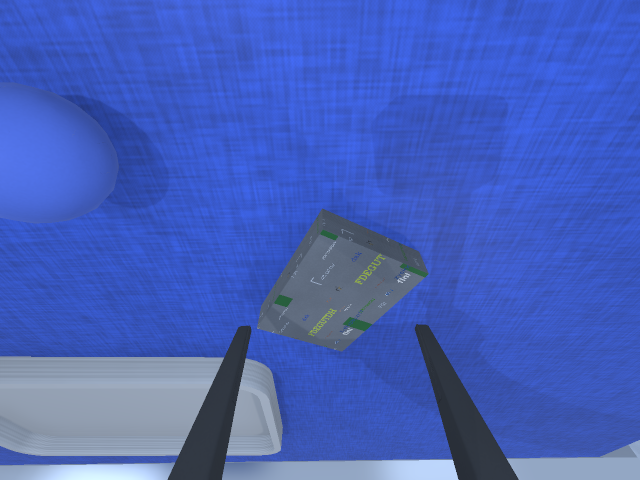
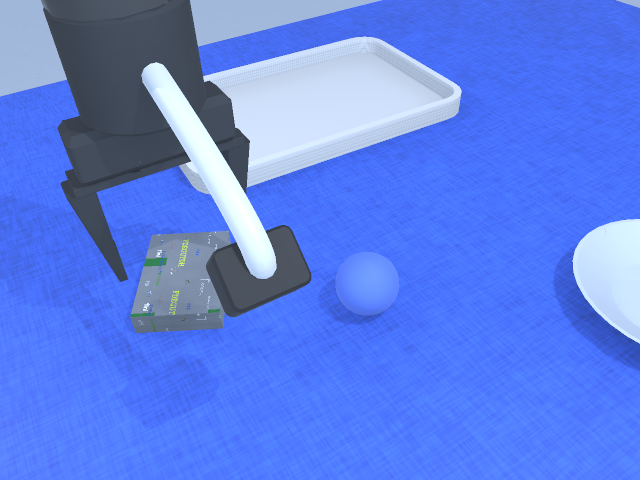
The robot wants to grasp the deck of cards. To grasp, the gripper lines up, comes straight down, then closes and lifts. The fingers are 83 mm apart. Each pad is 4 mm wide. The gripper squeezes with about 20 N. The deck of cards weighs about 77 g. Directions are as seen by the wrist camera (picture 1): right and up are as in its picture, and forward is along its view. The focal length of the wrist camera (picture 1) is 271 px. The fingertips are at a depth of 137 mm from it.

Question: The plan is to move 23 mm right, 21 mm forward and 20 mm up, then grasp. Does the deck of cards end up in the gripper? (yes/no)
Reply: no

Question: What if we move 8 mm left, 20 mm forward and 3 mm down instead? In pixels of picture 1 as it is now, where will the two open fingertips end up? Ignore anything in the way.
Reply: (246, 321) and (389, 320)

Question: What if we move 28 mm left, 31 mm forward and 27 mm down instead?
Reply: (218, 355) and (352, 353)

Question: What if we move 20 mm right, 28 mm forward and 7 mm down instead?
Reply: (296, 324) and (432, 323)

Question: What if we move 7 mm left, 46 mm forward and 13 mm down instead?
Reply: (258, 325) and (381, 324)

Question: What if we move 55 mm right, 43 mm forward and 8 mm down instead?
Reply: (349, 318) and (474, 317)

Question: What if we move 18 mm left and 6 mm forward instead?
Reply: (220, 324) and (378, 322)

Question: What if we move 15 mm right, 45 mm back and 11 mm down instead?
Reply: (261, 403) and (505, 401)
